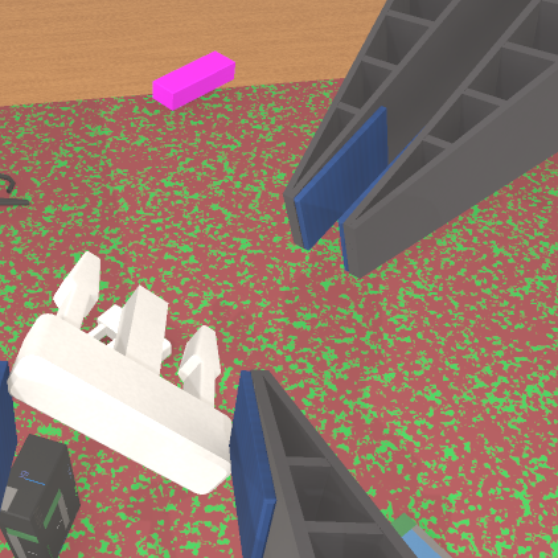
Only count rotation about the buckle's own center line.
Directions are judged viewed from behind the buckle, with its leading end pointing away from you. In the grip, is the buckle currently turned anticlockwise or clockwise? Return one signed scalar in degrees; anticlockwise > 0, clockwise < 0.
-30.8
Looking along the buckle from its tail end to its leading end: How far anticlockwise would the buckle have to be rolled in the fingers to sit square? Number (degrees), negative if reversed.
30.8
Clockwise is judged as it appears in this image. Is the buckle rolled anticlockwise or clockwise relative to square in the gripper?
Clockwise
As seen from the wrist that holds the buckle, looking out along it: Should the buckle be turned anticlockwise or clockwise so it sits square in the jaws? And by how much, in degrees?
Anticlockwise, 30.8°
